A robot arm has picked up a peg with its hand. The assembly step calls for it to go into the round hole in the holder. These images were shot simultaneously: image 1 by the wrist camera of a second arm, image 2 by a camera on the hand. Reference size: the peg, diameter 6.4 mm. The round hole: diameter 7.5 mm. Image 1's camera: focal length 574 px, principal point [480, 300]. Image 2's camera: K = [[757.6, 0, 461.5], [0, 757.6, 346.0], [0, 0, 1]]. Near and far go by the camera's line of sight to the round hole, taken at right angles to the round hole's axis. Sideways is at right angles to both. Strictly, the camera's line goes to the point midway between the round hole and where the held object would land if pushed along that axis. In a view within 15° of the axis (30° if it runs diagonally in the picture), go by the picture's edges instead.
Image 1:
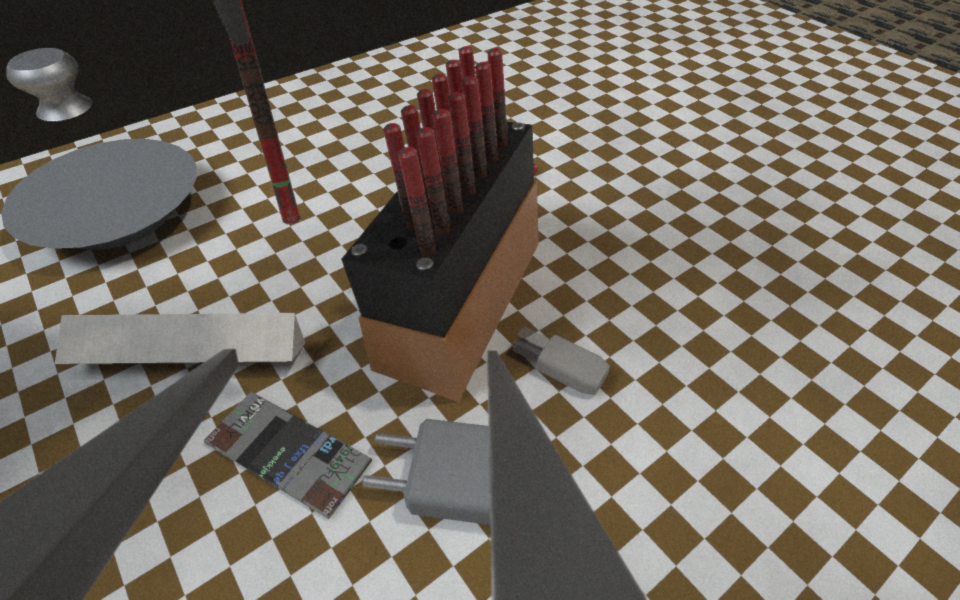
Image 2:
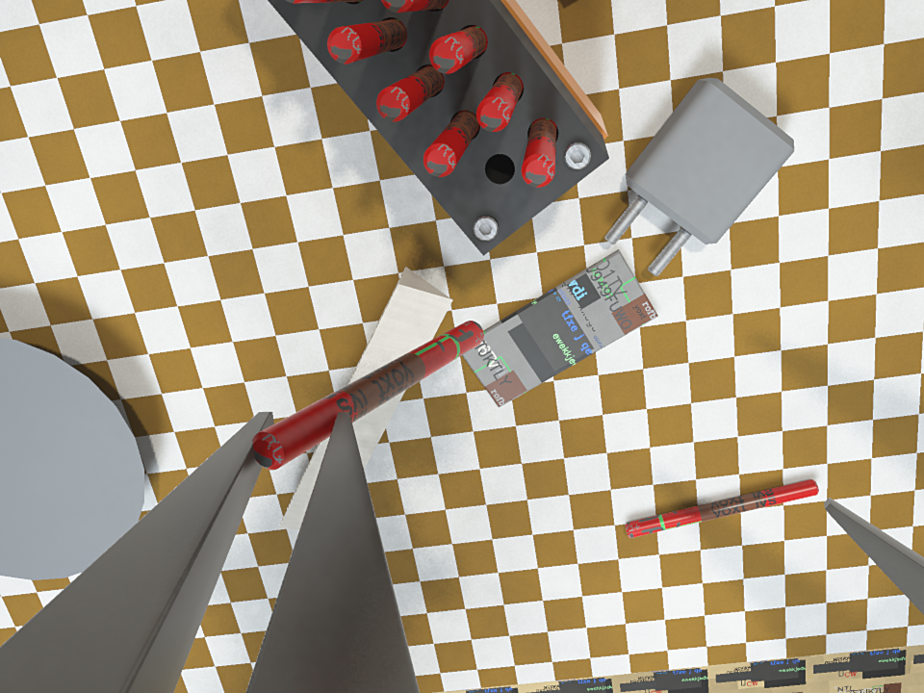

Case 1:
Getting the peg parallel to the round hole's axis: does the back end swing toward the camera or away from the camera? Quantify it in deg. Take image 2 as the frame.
Away, 2 degrees
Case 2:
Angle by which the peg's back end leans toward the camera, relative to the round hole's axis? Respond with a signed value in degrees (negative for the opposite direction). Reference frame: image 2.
+2
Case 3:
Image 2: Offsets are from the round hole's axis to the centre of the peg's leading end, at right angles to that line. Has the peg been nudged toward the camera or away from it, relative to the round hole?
Away from it
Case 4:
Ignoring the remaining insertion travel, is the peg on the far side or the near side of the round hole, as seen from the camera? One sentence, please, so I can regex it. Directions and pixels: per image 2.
It is on the far side.
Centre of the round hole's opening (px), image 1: [397, 243]
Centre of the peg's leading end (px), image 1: [292, 222]
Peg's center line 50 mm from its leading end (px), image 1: [250, 72]
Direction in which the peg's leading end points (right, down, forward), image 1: [0.13, 0.90, 0.42]
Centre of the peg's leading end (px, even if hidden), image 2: [473, 332]
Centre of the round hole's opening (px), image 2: [499, 169]
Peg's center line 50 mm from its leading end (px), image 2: [355, 400]
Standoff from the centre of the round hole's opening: 22.9 mm
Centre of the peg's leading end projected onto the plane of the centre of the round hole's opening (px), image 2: [482, 298]
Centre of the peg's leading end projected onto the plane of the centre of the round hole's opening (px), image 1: [312, 269]
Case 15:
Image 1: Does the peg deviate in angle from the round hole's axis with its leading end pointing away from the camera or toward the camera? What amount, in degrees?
Toward, 20 degrees
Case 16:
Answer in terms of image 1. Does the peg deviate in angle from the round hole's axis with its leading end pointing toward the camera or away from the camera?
Toward
